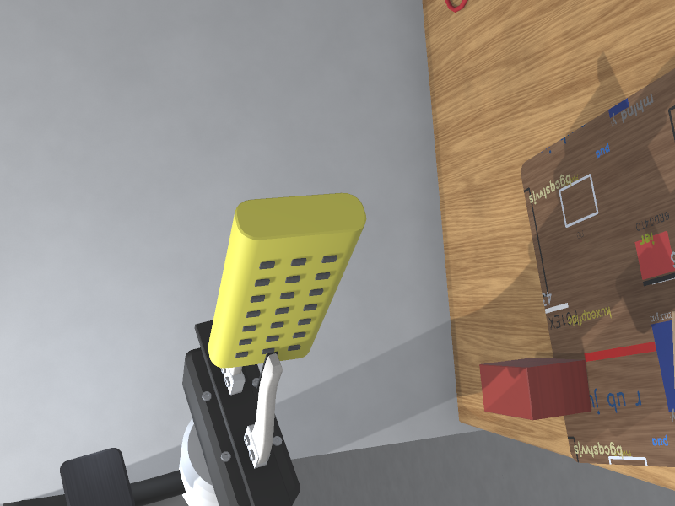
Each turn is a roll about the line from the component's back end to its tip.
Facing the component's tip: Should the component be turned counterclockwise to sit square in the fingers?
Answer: yes
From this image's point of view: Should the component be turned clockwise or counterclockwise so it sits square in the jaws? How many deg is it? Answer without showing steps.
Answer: 7° counterclockwise
